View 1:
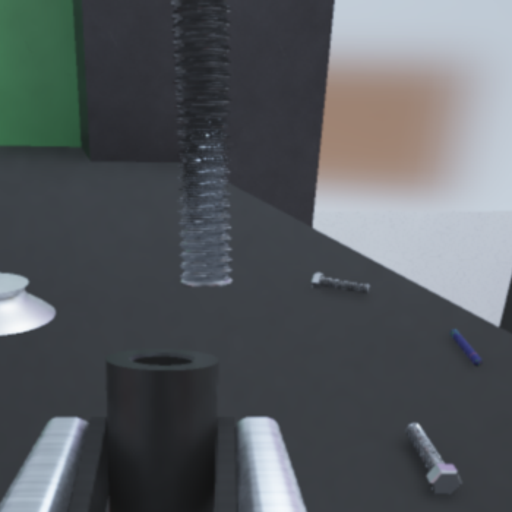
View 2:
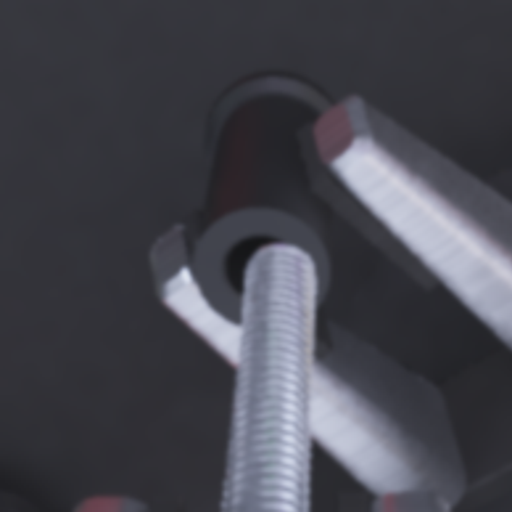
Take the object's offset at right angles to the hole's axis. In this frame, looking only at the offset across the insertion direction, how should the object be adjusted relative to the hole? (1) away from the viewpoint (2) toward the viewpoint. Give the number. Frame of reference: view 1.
2

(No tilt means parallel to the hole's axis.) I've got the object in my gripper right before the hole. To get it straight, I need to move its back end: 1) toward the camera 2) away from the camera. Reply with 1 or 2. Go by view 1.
2

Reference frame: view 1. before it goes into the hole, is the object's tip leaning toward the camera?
no

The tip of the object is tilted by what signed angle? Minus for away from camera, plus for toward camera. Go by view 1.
-4°

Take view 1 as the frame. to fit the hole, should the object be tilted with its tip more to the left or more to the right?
left

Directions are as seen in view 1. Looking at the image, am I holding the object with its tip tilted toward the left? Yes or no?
No

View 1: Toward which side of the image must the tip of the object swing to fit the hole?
Left

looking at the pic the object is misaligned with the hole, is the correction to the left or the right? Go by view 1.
to the left

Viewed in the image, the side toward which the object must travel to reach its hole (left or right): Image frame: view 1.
Left
